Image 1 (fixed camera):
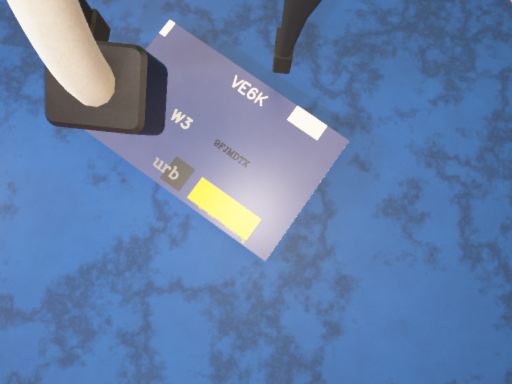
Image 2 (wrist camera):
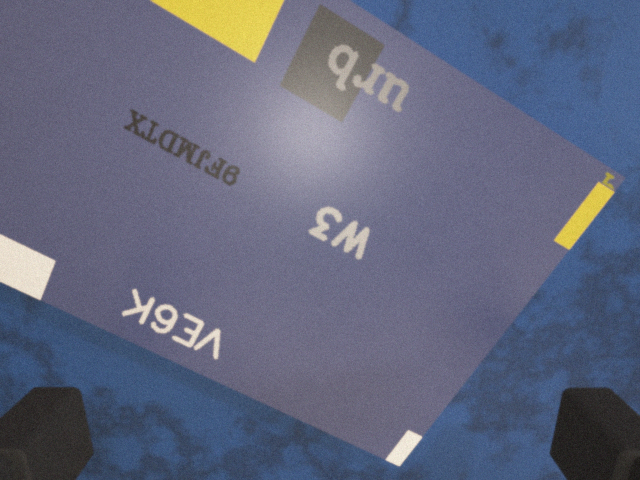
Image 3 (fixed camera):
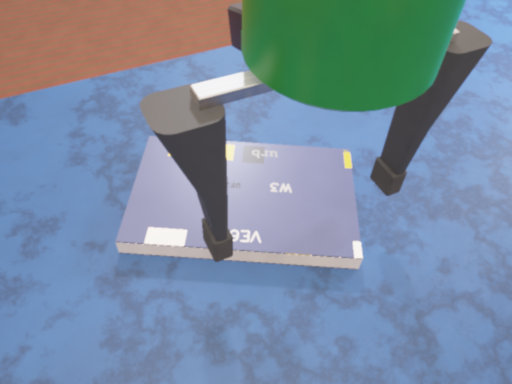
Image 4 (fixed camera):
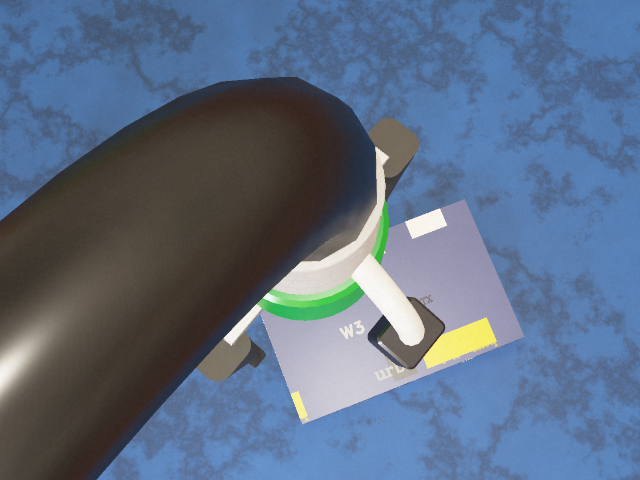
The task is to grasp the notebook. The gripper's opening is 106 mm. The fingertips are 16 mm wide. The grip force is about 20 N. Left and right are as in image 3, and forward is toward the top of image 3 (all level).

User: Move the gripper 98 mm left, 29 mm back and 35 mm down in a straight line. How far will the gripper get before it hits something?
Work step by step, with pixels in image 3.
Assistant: Path of the gripper's tip: (306, 213) to (145, 281)
Height above the table: 32 mm to -3 mm
After 59 mm, a finger hits the notebook at (301, 232).
Answer: About 59 mm
